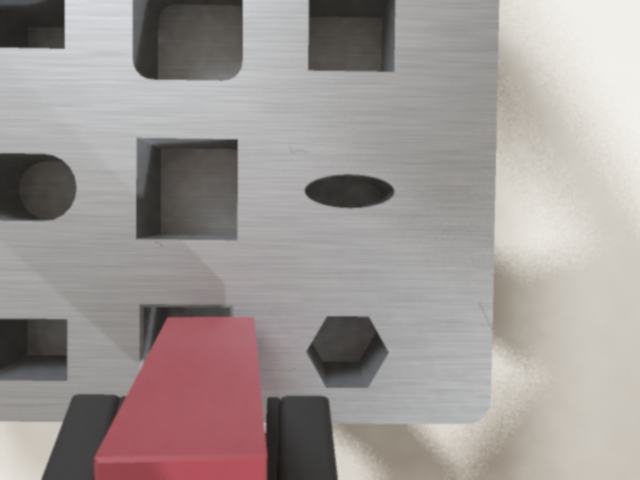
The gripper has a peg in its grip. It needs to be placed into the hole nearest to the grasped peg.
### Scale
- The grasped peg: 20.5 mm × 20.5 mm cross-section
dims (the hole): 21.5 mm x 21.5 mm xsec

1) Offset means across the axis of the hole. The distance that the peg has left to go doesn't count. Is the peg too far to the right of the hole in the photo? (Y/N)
Y
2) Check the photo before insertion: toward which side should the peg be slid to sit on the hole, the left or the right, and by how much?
The left, 6.9 mm
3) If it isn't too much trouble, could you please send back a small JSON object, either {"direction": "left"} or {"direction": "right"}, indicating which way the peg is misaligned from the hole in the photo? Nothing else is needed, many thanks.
{"direction": "right"}
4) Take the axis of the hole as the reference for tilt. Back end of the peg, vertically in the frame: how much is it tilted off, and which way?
2.4°, down
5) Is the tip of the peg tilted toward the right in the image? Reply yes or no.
no
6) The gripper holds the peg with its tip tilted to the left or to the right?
The tip is tilted to the left.
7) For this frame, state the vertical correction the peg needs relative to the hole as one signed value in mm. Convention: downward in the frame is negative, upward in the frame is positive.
+0.9 mm
